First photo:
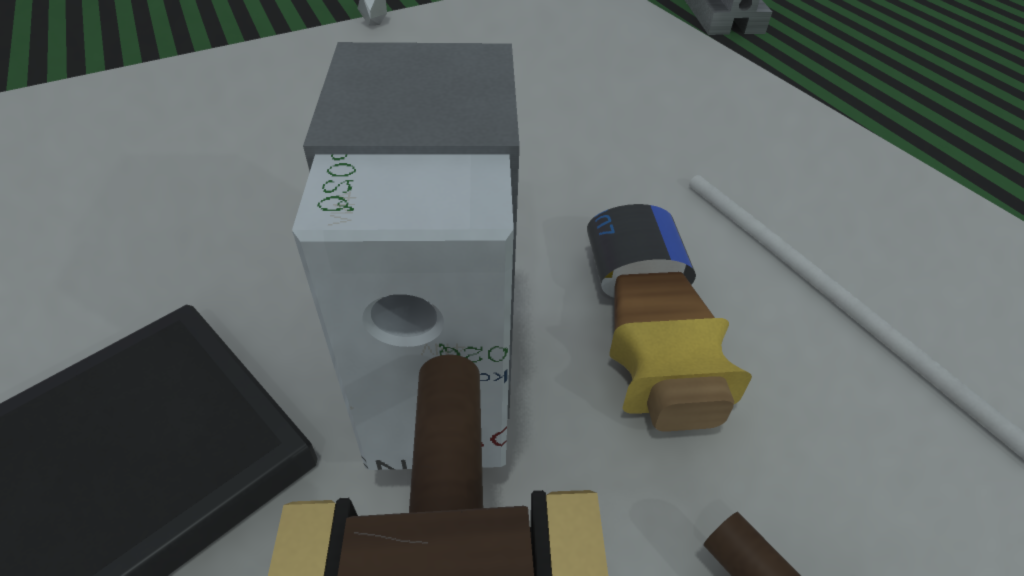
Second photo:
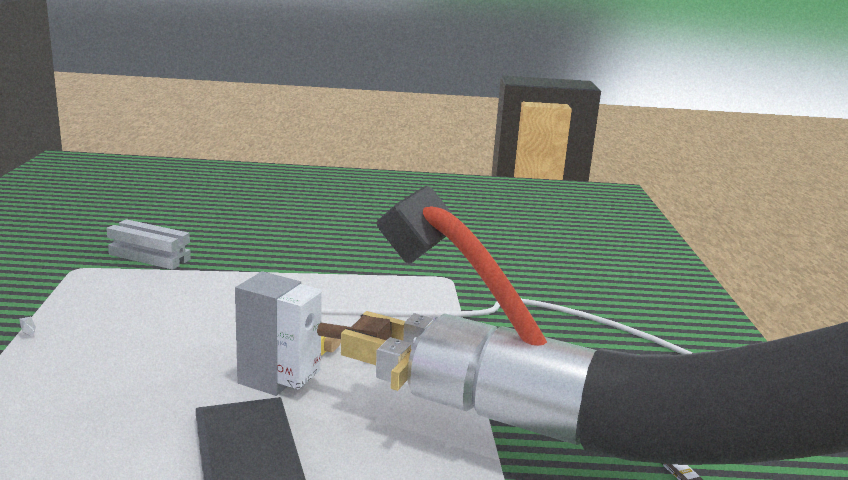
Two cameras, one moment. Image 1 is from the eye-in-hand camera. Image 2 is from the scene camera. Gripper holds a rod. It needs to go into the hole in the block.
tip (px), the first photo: [449, 375]
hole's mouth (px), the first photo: [403, 321]
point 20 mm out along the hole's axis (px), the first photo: [391, 429]
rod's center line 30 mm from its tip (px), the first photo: [445, 546]
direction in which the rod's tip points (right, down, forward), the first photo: [-0.06, -0.65, 0.76]
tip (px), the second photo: [320, 329]
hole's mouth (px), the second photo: [309, 321]
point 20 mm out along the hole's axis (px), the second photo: [333, 328]
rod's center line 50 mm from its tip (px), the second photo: [380, 338]
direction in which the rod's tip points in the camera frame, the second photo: [-0.92, -0.09, 0.39]
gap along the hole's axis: 5 mm
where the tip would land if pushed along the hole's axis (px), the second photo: [314, 327]
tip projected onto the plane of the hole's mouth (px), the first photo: [450, 352]
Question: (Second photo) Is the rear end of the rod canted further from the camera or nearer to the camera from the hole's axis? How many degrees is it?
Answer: nearer, 2°
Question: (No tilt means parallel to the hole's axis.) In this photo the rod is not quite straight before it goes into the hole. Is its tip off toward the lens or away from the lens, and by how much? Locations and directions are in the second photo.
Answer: Away from the lens, 2°
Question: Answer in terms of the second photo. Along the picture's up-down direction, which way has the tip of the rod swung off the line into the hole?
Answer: Downward
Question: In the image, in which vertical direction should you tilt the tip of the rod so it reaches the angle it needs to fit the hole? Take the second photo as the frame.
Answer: Up
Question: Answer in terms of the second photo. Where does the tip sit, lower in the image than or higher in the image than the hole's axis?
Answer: lower
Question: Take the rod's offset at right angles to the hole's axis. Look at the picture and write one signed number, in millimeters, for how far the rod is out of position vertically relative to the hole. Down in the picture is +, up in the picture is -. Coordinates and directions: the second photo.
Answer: +3 mm
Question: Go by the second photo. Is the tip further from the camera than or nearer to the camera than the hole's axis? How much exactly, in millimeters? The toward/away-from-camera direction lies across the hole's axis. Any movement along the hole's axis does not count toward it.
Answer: further, 11 mm
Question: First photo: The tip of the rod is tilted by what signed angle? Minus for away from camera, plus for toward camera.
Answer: -7°
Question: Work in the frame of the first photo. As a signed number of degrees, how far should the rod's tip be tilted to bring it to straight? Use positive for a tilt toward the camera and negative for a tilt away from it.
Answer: +7°
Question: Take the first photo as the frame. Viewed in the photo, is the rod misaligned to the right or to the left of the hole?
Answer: Right
